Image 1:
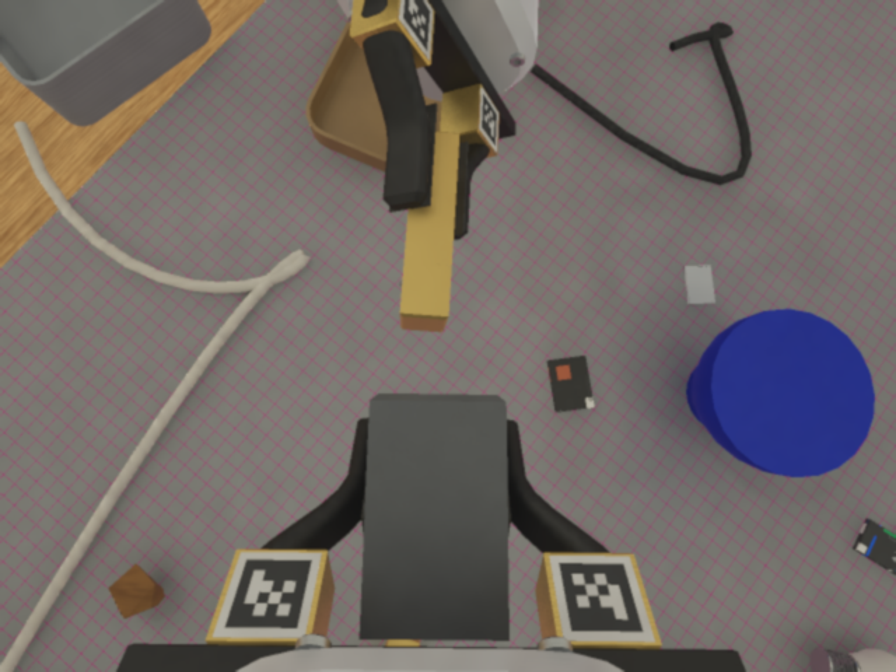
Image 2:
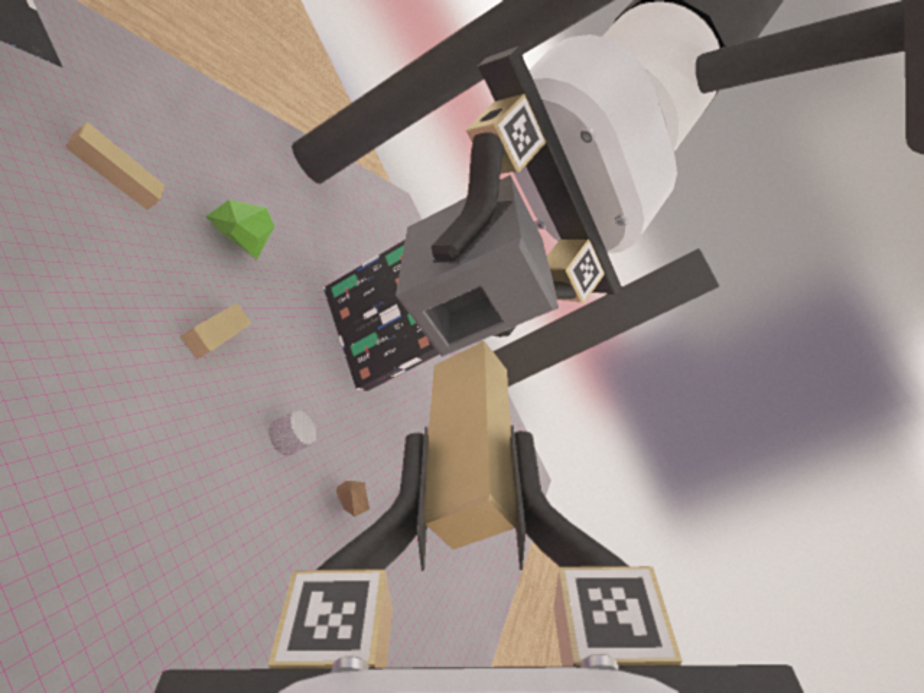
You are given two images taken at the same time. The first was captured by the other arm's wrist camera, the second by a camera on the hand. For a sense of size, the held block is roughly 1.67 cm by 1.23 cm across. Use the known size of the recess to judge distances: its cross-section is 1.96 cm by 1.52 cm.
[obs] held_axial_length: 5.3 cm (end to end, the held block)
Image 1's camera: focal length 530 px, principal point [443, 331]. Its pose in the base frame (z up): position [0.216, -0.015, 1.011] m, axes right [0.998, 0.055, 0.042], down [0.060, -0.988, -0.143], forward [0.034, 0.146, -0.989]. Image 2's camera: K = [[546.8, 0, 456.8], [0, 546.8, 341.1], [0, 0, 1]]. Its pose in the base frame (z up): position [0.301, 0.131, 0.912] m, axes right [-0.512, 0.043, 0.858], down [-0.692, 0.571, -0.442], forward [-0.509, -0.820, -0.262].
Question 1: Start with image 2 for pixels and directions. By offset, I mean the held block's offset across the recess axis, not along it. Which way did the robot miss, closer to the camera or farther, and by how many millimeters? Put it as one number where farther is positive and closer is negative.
+2 mm
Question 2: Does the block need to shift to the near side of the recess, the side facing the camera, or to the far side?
near
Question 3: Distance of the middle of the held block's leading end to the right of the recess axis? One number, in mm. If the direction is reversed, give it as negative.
2
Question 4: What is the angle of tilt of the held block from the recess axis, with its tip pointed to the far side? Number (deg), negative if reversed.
3
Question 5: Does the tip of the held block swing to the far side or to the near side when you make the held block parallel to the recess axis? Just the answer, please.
Near side
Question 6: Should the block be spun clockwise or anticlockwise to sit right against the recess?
clockwise
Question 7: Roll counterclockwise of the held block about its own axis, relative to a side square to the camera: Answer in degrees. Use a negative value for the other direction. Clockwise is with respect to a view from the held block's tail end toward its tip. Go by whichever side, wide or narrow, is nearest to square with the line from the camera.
32
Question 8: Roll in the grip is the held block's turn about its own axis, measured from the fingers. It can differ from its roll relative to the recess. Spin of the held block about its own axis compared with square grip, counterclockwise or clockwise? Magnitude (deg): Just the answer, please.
31° counterclockwise
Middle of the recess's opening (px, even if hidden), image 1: [429, 404]
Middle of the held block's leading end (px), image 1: [423, 325]
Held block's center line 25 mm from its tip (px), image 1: [429, 237]
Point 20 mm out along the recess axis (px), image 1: [431, 329]
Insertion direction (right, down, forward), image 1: [-0.01, 0.97, -0.22]
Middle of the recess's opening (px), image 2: [464, 317]
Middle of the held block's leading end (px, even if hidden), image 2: [470, 365]
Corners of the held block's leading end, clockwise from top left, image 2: [437, 364], [483, 341], [502, 367], [457, 388]
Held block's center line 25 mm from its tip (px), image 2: [470, 429]
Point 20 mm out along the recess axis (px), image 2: [464, 359]
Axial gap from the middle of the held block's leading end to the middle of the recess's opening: 21 mm
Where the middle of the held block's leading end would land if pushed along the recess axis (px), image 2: [469, 321]
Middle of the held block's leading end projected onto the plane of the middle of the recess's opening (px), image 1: [421, 404]
